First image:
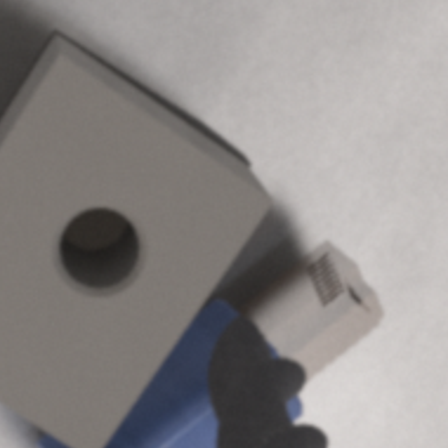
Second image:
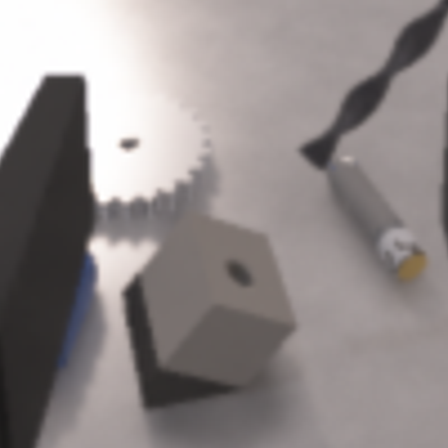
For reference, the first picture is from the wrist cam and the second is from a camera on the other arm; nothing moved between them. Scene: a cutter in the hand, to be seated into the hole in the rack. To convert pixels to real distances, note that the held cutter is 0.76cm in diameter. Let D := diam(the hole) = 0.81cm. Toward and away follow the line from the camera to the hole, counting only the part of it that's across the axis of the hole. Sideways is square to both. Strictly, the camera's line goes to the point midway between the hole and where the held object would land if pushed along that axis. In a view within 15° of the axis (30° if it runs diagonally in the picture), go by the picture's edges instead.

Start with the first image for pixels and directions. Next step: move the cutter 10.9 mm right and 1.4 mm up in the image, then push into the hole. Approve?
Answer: No. That move goes the wrong way. Swing the cutter's rear end 3° right, pivoting on its leading end. Move the cutter 10.9 mm left and 1.4 mm up in the image. Then push it straight in.
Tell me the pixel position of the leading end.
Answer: (251, 360)
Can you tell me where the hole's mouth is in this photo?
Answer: (99, 249)
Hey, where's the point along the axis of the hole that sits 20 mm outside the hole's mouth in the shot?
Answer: (107, 290)
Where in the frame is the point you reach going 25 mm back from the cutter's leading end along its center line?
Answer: (270, 441)
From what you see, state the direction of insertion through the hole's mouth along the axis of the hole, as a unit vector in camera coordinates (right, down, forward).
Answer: [0.00, -0.37, 0.93]
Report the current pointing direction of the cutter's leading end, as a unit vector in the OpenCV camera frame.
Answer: [0.05, -0.37, 0.93]
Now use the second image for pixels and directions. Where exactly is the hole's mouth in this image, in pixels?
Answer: (241, 273)
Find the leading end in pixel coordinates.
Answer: (310, 160)
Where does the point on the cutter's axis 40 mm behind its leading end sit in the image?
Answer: (422, 32)
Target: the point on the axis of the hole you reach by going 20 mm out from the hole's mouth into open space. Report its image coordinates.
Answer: (287, 219)
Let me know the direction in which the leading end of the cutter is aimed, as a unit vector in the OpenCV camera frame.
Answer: [-0.60, 0.73, 0.34]
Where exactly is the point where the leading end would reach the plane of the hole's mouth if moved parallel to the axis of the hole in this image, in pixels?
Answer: (213, 277)
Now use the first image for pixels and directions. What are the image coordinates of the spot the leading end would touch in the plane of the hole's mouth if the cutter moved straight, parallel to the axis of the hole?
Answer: (207, 263)
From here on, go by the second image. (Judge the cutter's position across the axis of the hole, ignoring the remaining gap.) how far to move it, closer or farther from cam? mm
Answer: farther, 10.0 mm
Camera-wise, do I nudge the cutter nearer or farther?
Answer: farther
